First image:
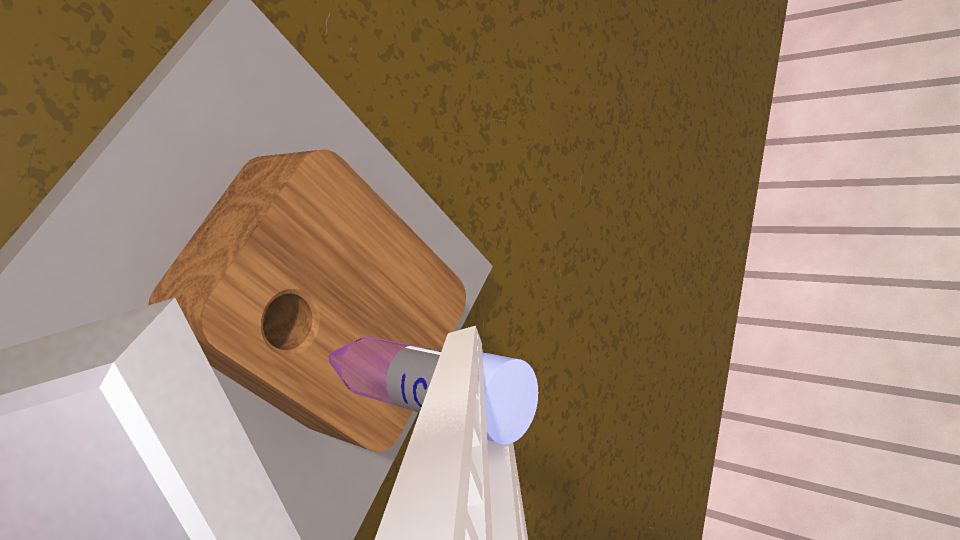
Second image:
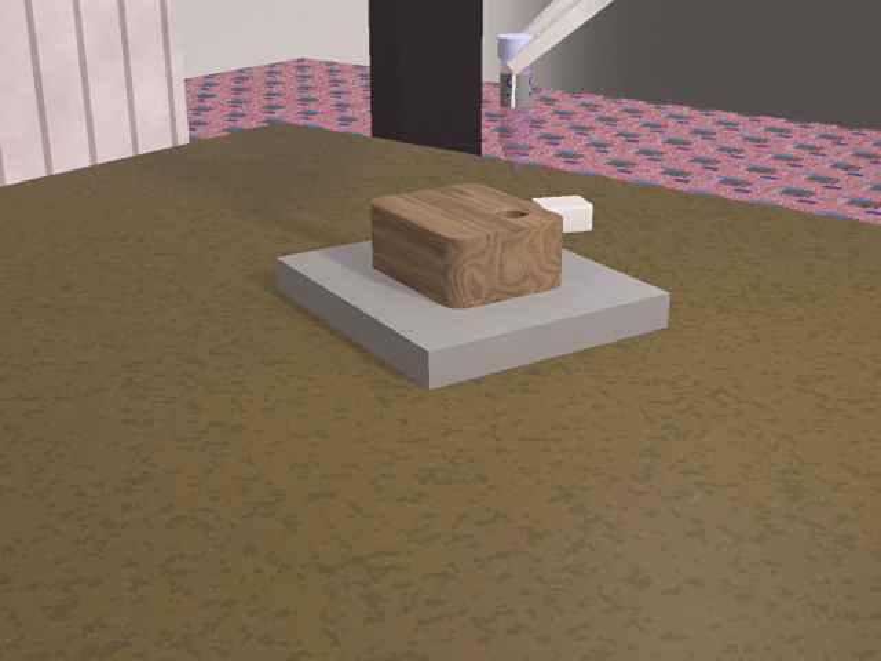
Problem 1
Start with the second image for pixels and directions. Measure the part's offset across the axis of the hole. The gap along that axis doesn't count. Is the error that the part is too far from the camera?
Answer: Yes
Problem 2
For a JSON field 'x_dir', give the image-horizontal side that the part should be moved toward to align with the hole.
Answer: left
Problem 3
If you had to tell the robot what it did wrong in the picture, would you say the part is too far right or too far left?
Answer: I'd say it's too far right.
